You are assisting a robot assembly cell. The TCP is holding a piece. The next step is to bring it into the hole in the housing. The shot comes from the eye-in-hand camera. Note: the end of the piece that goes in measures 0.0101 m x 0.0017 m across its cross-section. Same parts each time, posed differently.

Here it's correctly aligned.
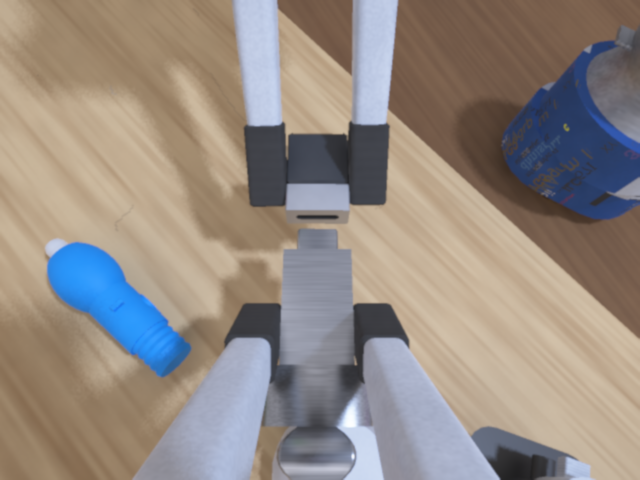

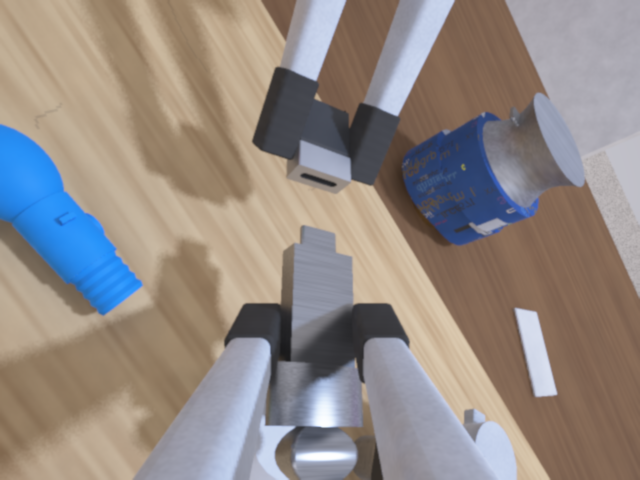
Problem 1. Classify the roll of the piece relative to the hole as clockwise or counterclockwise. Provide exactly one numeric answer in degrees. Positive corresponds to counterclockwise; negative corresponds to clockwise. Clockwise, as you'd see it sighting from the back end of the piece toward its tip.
0.0
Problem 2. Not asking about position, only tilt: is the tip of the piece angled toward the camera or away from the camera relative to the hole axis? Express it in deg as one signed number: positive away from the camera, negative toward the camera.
0.2
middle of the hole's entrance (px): (318, 180)
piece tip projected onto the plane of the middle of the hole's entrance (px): (318, 180)
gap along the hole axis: 15 mm

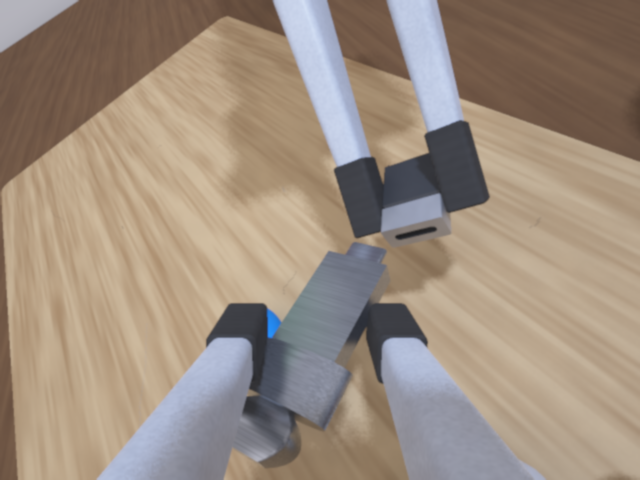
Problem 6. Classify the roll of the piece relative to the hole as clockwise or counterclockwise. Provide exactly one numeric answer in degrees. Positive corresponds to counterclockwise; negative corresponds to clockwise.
-15.4
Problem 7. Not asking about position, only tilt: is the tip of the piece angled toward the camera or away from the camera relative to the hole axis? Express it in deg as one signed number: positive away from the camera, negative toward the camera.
4.1
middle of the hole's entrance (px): (415, 233)
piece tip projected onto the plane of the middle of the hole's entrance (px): (370, 240)
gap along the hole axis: 2 mm

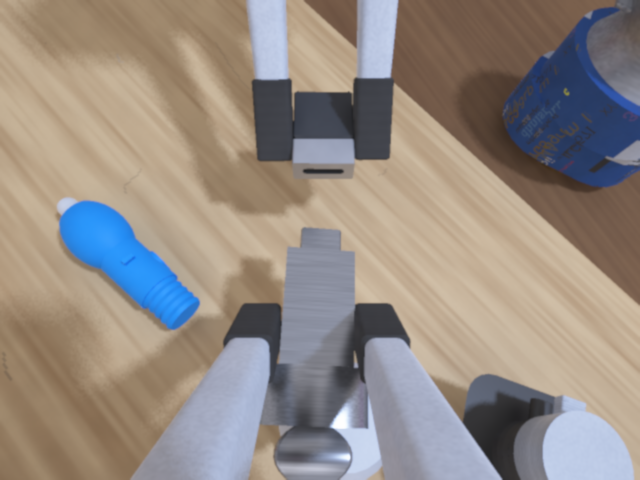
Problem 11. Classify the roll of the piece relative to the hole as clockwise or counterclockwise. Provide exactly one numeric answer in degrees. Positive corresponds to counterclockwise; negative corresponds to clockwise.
-5.2
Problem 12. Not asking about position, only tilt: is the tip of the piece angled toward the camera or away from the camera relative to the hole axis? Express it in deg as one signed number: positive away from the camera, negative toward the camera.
0.1
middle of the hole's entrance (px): (323, 171)
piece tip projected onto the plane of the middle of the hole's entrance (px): (321, 174)
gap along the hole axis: 16 mm

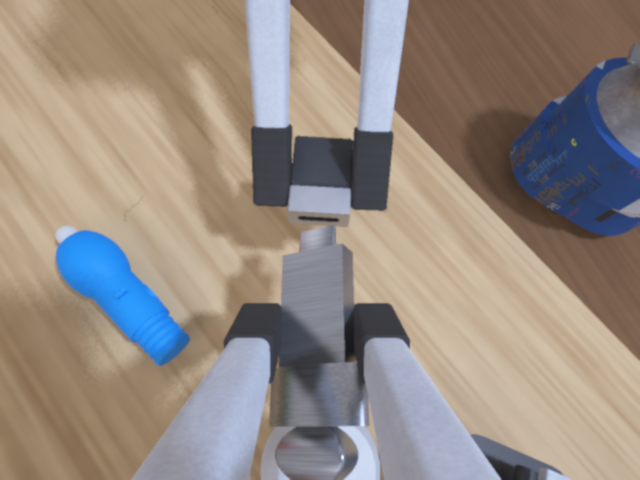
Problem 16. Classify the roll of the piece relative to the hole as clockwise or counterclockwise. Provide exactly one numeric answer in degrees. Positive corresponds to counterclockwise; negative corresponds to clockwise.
28.0
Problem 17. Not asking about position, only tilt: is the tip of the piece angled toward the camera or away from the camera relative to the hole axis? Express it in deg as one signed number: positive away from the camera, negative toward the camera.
0.4
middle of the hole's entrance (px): (318, 219)
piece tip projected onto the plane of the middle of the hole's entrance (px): (318, 214)
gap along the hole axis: 4 mm

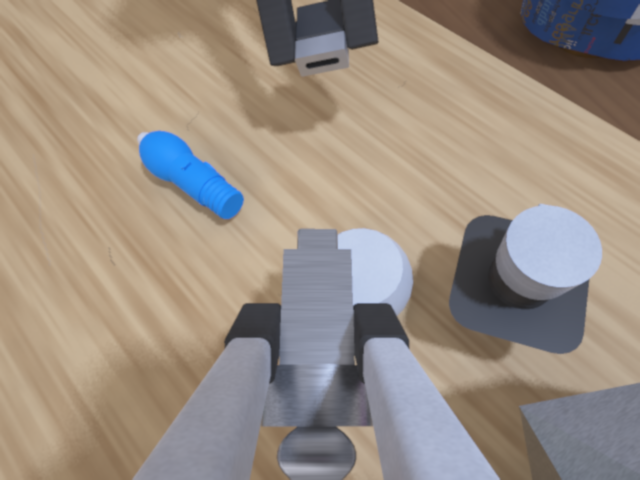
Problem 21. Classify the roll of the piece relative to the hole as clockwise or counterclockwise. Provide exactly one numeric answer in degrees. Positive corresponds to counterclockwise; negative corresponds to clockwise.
-14.7
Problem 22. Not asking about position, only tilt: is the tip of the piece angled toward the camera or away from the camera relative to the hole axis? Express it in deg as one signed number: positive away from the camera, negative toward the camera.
-0.4
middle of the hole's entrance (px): (322, 63)
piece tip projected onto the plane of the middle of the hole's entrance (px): (318, 53)
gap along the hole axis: 60 mm

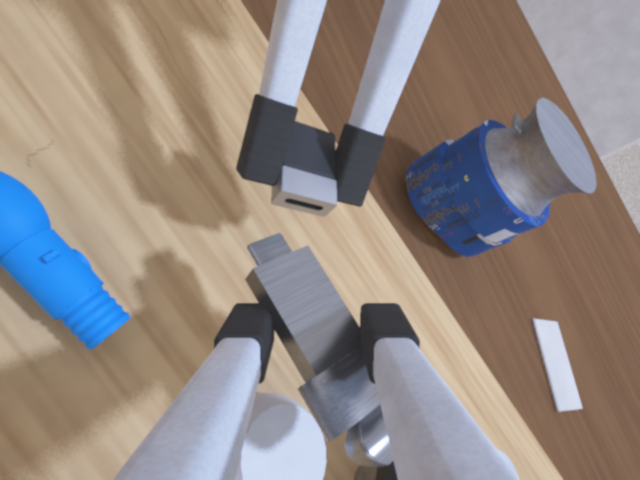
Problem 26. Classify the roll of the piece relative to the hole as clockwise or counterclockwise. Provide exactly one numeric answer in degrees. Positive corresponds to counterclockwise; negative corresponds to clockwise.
0.1
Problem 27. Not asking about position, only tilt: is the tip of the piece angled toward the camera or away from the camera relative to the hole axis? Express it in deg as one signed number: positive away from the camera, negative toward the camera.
-7.0
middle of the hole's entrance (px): (304, 204)
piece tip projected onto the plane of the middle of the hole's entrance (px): (265, 196)
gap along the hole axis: 12 mm

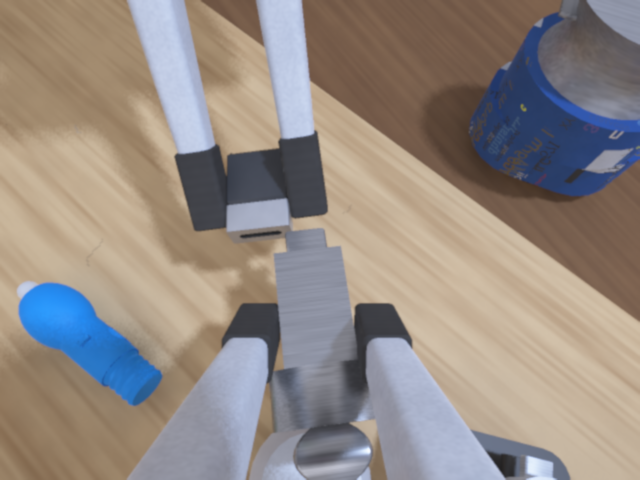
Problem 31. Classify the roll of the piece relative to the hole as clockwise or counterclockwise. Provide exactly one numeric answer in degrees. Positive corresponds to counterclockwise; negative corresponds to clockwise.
-5.9
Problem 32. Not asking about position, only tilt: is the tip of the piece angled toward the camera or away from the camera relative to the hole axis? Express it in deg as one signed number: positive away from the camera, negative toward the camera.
0.5
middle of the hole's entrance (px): (260, 234)
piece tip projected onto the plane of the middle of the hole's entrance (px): (304, 228)
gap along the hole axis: 1 mm
